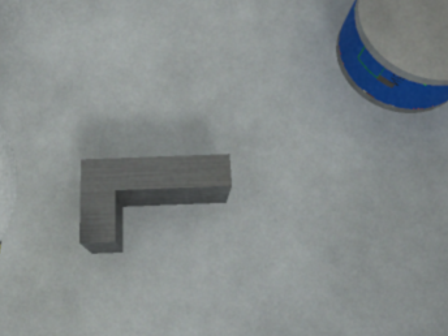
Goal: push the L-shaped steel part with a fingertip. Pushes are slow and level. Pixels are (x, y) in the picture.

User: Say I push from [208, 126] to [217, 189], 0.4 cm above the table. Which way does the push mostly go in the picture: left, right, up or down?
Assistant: down

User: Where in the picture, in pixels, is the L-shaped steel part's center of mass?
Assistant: [143, 192]

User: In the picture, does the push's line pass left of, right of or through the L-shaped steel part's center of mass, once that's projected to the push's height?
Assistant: Right of it

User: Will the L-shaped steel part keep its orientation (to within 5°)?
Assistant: No.
